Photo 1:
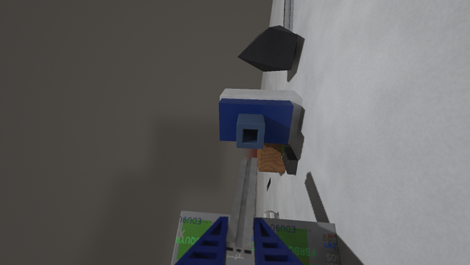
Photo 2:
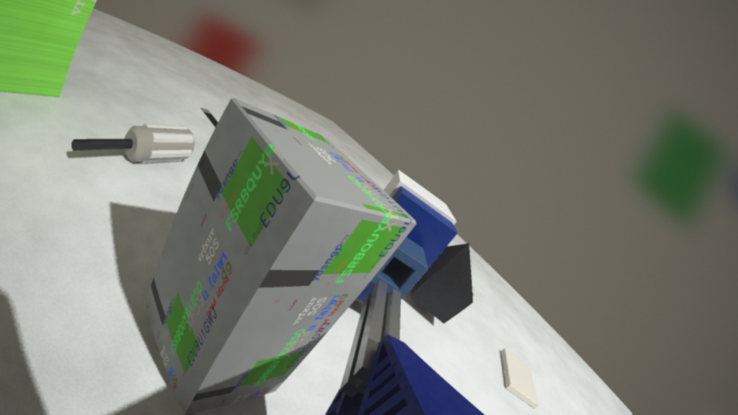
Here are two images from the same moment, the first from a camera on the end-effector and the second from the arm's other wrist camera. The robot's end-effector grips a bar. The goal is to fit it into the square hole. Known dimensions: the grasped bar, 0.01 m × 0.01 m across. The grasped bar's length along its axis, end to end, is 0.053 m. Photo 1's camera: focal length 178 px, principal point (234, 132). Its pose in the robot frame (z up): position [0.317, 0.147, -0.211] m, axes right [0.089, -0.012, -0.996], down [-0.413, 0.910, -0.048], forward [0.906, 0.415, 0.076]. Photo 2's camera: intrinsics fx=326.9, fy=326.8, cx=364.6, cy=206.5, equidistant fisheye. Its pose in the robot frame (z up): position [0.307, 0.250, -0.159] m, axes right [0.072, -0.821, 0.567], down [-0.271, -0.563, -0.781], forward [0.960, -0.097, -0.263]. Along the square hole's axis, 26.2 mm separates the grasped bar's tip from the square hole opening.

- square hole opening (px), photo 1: (250, 136)
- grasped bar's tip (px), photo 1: (249, 163)
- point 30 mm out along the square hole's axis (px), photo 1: (249, 157)
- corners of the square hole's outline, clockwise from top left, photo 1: (242, 129), (258, 130), (257, 143), (242, 142)
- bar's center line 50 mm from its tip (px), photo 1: (239, 241)
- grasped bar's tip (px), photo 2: (382, 295)
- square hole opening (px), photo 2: (396, 273)
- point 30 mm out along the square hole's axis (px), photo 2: (397, 309)
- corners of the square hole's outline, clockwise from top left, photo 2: (393, 257), (414, 270), (398, 288), (378, 275)
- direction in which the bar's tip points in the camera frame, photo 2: [0.11, -0.17, 0.98]
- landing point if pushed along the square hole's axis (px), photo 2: (384, 265)
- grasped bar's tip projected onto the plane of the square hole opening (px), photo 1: (250, 144)
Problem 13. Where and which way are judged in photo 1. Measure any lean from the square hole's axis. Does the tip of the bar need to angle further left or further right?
Further left
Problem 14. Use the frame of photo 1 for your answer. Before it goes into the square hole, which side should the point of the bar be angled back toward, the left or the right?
It should be angled back toward the left.
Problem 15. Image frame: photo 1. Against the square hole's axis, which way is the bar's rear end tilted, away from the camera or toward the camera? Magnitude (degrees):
away, 5°
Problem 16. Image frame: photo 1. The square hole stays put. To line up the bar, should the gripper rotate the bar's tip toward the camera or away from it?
Rotate the tip 5° away from the camera.
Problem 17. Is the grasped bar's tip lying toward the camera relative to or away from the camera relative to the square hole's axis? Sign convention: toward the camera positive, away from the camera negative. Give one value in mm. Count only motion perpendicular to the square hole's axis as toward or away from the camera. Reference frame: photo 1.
-6.8
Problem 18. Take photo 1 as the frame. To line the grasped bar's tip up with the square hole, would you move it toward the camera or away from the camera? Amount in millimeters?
toward, 6.8 mm
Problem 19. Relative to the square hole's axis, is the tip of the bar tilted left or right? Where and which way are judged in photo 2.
right
